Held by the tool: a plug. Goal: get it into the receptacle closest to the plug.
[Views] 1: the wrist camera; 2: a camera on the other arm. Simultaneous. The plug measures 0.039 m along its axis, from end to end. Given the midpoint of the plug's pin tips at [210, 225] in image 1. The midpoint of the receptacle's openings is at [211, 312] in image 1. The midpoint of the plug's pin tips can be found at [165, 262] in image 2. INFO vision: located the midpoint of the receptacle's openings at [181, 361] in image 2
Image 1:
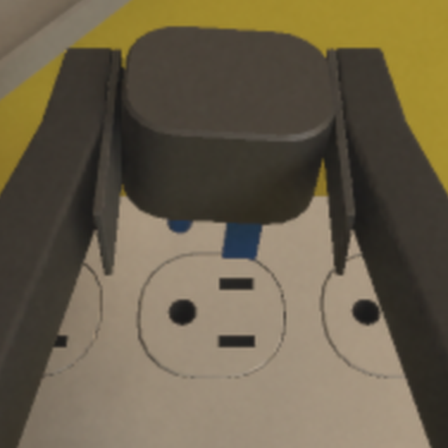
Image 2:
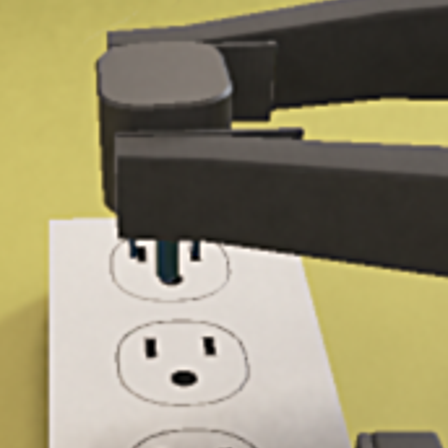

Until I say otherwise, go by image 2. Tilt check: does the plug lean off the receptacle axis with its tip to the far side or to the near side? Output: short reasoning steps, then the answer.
If it were straight, the plug would be seen about 57° from end-on
It's seen about 62° from end-on
Its top leans 62 - 57 = 5° to the far side, so its tip points to the near side
Final answer: Near side
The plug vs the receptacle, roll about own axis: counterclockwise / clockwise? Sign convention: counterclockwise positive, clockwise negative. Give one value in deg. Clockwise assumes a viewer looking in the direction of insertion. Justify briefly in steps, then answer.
Across its tip, its midline runs from [130, 264] to [201, 260]
Matched to the receptacle, that would run from [130, 264] to [201, 260]
So it's rolled about 0°
Final answer: 0
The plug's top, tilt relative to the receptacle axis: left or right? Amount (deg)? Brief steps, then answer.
Tip at [165, 262]
30 mm back along its center line: [162, 120]
If it were straight, that would be at [169, 125]
The difference has a component of 6.9 px left
At about 5.39 px/mm, that's 6.9 / 5.39 = 1.3 mm
Its top leans asin(1.3 / 30) = 2° that way, so its tip points right
Final answer: 2° left
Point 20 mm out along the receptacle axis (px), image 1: [210, 259]
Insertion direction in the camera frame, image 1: [0.00, 0.70, 0.71]
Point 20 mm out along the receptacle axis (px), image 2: [184, 283]
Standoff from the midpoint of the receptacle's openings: 25.1 mm
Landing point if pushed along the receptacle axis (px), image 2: [162, 361]
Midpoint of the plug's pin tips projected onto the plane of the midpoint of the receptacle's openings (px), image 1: [212, 294]
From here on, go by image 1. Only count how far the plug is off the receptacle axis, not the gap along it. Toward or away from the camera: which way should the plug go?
Toward the camera
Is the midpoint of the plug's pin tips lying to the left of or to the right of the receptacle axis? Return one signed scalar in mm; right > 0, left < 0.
+0.2
